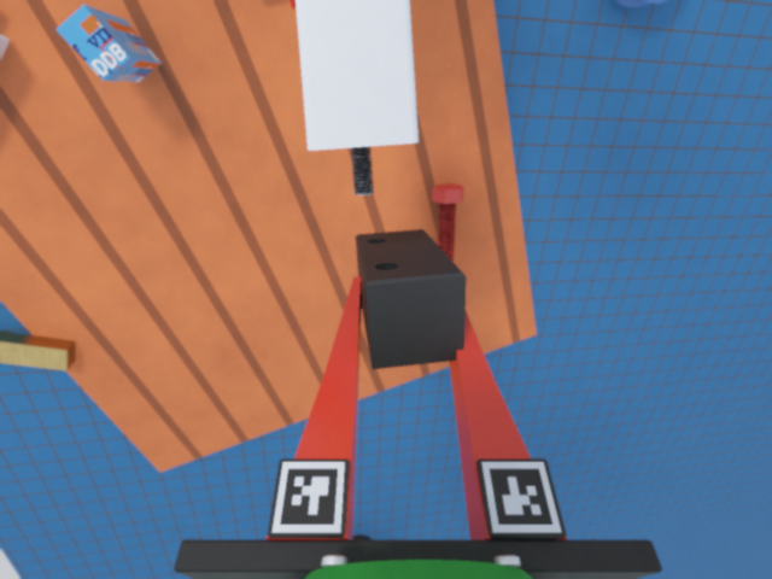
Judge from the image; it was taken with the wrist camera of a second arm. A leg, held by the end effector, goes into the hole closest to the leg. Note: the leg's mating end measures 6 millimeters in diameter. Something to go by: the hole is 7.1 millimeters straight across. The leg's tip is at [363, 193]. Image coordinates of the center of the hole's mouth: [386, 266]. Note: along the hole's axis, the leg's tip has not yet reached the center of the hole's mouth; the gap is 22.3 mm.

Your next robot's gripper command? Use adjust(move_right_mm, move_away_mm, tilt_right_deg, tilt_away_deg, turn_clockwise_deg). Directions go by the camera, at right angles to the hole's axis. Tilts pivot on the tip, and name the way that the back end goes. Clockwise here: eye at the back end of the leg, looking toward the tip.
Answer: adjust(5.3, 1.0, 0, 4, 0)
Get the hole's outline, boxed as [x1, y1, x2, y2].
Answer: [375, 262, 398, 270]
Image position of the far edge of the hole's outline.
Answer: [386, 262]
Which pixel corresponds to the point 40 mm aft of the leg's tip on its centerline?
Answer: [351, 22]
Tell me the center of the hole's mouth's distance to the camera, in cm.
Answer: 12.3 cm
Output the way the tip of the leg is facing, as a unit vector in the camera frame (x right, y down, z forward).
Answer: [0.05, 0.89, 0.45]
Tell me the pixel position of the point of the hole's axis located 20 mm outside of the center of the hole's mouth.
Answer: [383, 199]
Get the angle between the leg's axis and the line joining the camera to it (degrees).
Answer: 78 degrees
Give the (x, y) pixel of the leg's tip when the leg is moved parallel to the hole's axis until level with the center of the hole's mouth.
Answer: [369, 268]
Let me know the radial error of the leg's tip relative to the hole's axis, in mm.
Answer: 5.4 mm
